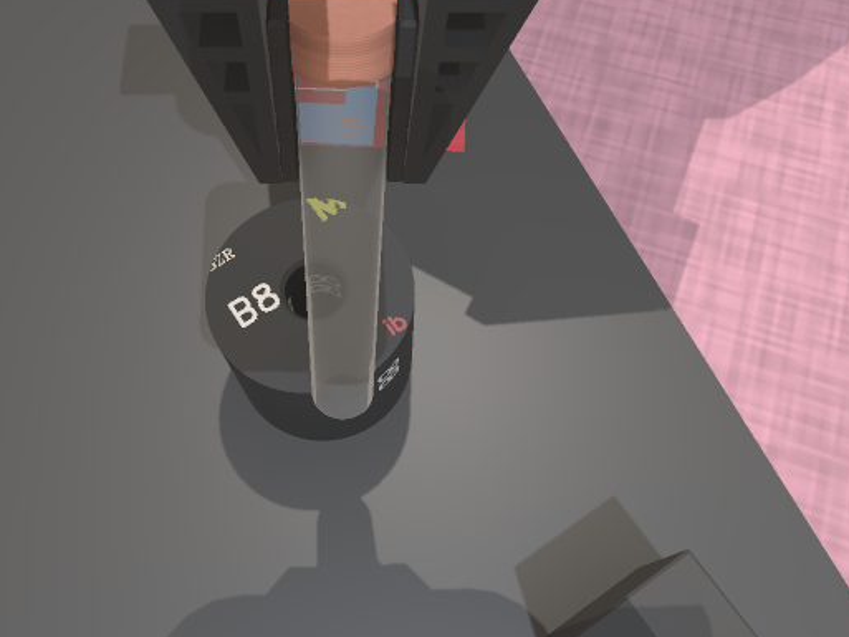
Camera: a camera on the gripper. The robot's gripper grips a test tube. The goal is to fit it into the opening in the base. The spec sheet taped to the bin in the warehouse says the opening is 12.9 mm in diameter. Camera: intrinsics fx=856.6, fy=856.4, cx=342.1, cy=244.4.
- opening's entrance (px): (314, 288)
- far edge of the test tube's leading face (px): (336, 371)
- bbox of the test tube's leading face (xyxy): [315, 370, 369, 418]
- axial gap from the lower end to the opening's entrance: 3.2 mm
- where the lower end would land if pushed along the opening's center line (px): (343, 398)
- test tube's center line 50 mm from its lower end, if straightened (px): (321, 296)
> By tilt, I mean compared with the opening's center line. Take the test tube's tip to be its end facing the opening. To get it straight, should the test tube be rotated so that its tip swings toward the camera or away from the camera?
Away from the camera
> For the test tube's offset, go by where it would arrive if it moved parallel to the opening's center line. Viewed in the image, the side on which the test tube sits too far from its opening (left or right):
Right
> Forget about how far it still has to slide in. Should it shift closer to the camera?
No
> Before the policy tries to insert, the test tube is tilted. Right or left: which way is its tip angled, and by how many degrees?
Left, 6 degrees
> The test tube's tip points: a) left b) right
a
